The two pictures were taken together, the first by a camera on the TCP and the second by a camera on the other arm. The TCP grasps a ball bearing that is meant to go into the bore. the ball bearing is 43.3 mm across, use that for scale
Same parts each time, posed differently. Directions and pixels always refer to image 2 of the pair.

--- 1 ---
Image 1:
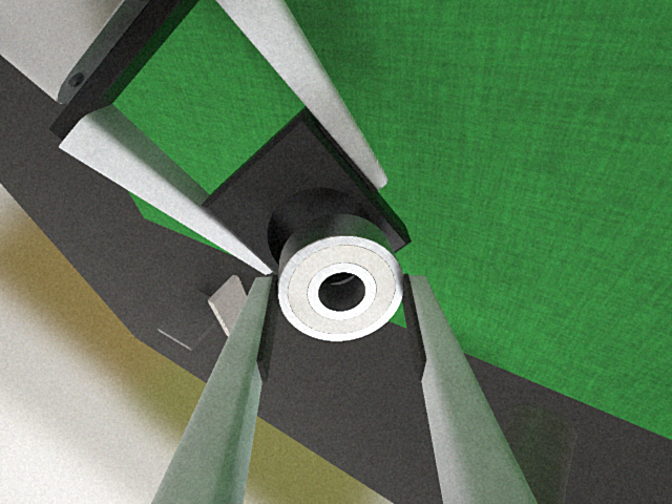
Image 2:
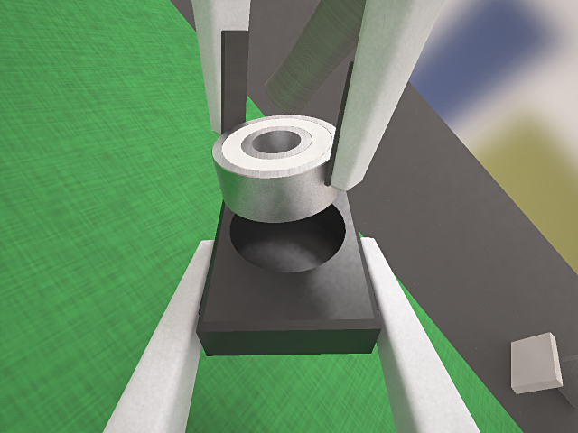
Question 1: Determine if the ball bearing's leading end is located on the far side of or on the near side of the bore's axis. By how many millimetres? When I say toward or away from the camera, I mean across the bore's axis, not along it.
7.7 mm to the far side
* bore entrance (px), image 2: [287, 225]

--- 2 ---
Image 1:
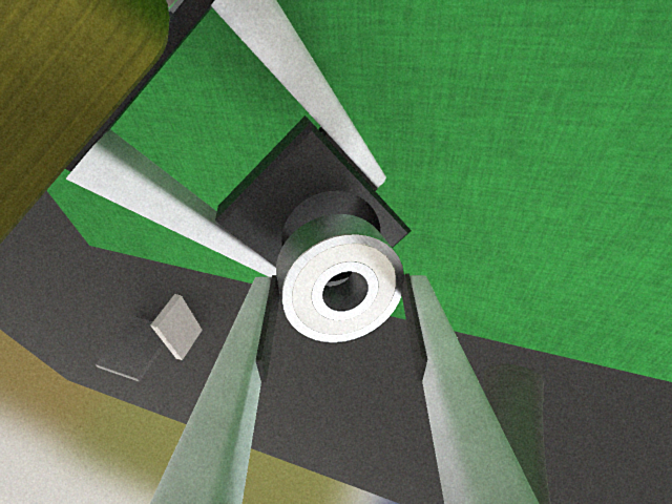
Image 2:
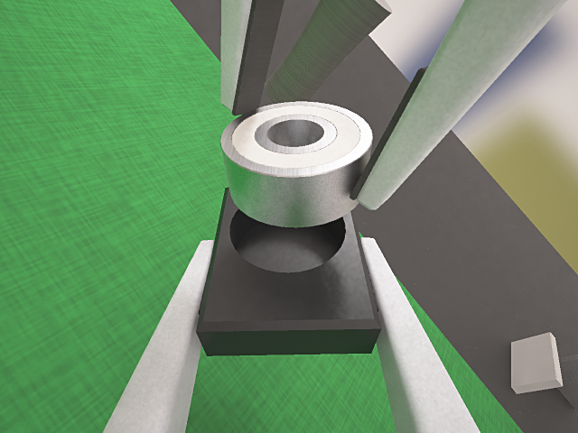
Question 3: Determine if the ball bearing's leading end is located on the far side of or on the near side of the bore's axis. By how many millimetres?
2.6 mm to the near side
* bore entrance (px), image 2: [287, 225]
